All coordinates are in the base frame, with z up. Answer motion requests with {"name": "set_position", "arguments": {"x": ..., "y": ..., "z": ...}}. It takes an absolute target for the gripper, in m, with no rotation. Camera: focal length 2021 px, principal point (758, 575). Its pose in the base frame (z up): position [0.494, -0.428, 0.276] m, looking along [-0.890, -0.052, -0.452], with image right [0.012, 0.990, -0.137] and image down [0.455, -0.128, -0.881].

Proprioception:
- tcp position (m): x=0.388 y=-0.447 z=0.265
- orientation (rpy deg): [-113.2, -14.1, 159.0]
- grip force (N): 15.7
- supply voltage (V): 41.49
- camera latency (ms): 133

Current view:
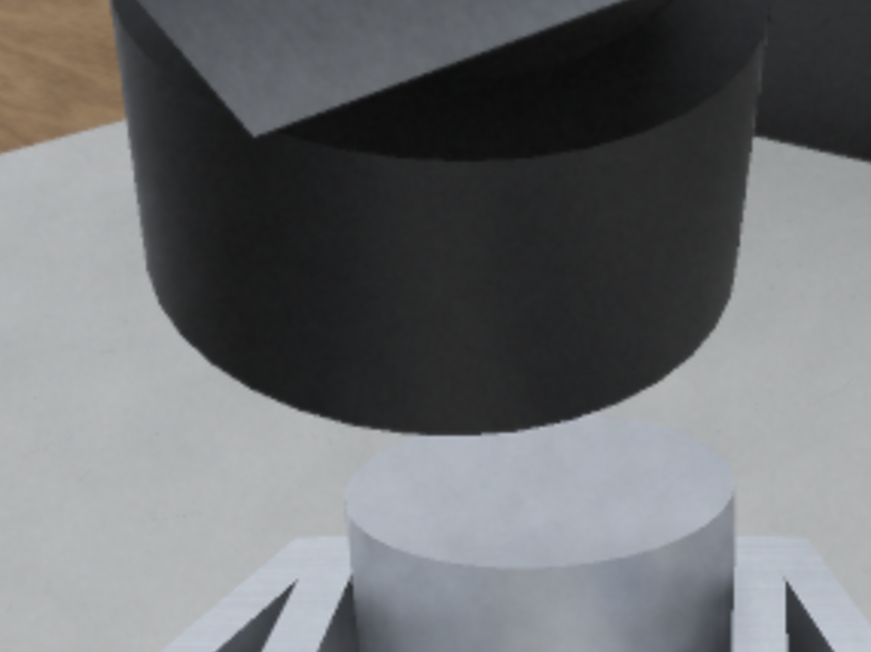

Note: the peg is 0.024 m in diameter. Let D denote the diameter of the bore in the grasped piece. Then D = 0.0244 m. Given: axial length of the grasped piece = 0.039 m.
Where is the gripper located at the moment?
x=0.388 y=-0.447 z=0.265
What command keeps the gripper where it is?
{"name": "set_position", "arguments": {"x": 0.388, "y": -0.447, "z": 0.265}}
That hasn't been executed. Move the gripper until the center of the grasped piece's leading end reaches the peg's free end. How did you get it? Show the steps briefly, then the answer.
Now at x=0.388 y=-0.447 z=0.265
Move by x=-0.001 y=0.002 z=-0.017
x: 0.388 - 0.001 = 0.387
y: -0.447 + 0.002 = -0.445
z: 0.265 - 0.017 = 0.248
Final answer: {"name": "set_position", "arguments": {"x": 0.387, "y": -0.445, "z": 0.248}}
